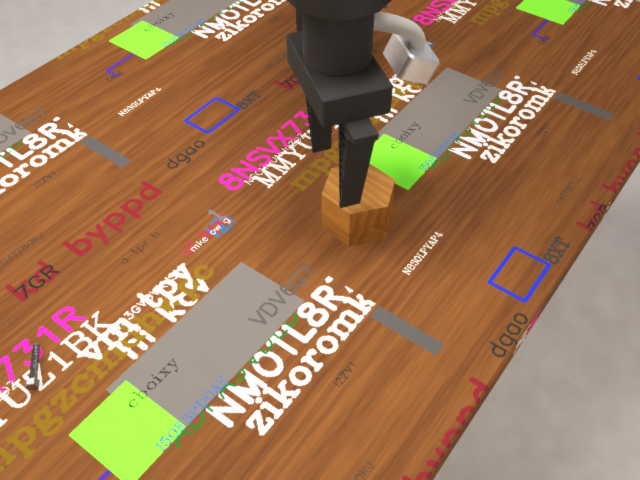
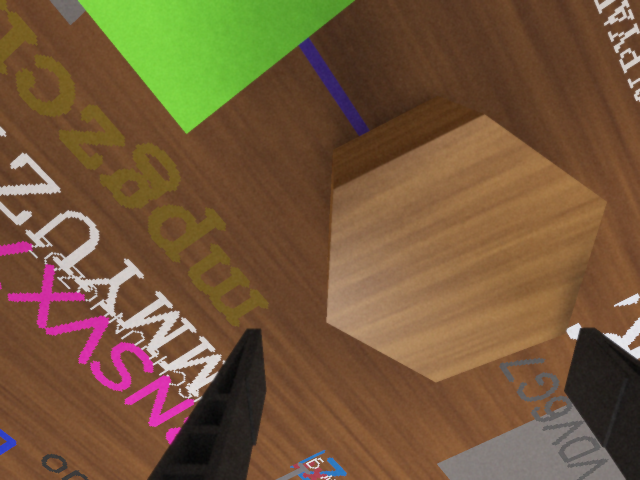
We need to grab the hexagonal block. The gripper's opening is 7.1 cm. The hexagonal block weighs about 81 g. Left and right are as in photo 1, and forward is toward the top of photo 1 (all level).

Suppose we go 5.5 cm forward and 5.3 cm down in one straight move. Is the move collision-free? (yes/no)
no
